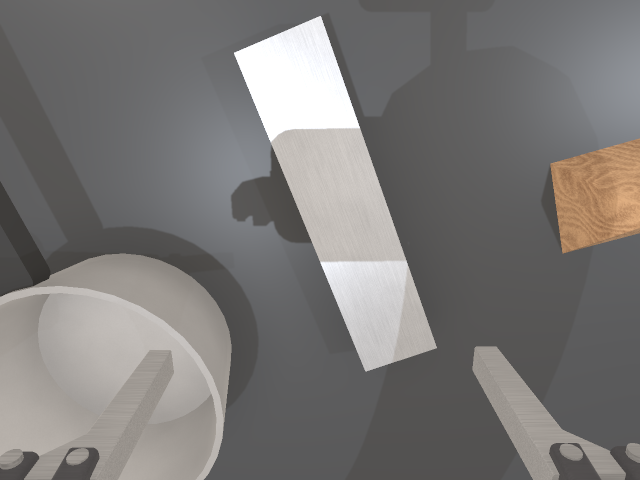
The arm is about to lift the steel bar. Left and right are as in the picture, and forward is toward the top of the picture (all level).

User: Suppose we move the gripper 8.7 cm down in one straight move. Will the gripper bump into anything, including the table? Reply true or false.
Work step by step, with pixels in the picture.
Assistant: Path of the gripper's tip: (322, 360) to (321, 265)
Height above the table: 12.5 cm to 3.8 cm
Nothing is in the way.
Answer: false

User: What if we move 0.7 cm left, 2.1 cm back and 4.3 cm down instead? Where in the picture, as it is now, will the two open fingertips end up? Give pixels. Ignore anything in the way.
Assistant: (193, 347) and (421, 344)

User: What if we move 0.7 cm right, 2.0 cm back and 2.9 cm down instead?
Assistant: (216, 363) and (462, 361)

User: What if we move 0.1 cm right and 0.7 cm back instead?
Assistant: (177, 381) and (473, 378)

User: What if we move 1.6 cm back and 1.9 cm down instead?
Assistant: (192, 371) and (453, 368)
